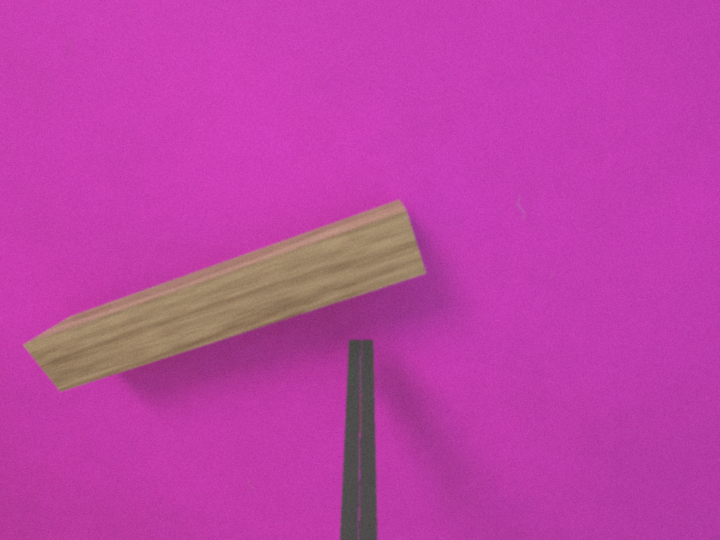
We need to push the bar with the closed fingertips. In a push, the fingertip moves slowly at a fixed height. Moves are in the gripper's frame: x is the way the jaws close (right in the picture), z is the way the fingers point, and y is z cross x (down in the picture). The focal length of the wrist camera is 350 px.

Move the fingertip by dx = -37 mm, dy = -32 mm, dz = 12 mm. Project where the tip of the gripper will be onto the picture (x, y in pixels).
(257, 270)

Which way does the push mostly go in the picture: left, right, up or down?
left

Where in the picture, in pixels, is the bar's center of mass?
(226, 297)

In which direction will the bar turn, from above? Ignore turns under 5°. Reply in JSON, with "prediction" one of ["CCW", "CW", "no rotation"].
{"prediction": "CCW"}

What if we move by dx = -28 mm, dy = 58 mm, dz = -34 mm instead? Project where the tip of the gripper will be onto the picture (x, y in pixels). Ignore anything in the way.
(293, 502)

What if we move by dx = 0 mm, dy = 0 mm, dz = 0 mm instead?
(361, 353)
